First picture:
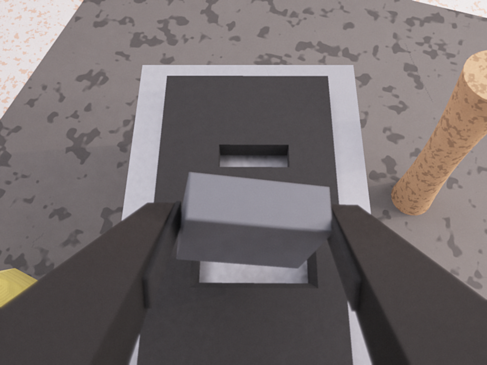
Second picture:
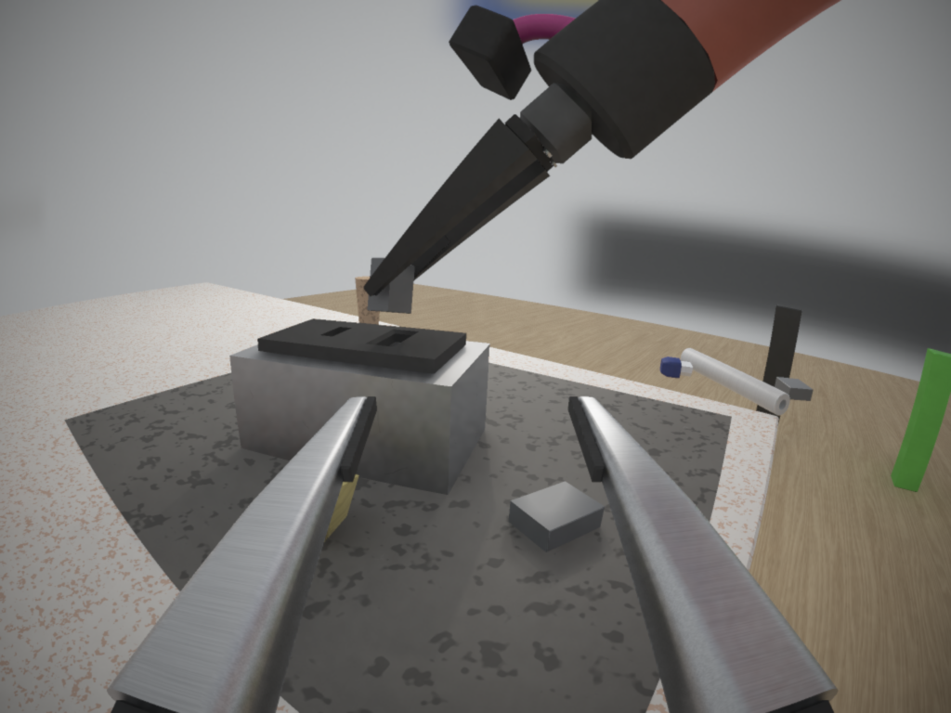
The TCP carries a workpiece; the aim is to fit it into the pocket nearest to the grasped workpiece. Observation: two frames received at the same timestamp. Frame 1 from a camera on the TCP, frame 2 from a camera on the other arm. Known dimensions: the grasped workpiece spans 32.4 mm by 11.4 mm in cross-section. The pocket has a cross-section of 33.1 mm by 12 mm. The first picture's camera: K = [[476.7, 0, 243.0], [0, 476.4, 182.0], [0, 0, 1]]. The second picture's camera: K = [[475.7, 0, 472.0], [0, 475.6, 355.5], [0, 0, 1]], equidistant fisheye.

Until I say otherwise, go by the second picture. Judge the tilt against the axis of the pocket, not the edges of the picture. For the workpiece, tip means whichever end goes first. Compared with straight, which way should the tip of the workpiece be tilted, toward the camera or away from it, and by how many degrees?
Away from the camera, 11°
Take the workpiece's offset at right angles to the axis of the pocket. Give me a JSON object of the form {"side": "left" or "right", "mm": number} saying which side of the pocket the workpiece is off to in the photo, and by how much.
{"side": "left", "mm": 1.8}
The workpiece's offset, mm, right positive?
-1.8 mm
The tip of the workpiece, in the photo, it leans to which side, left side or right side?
left
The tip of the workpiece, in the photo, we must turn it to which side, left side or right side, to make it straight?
right
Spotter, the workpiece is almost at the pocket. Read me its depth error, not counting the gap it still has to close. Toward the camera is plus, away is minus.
+3.7 mm
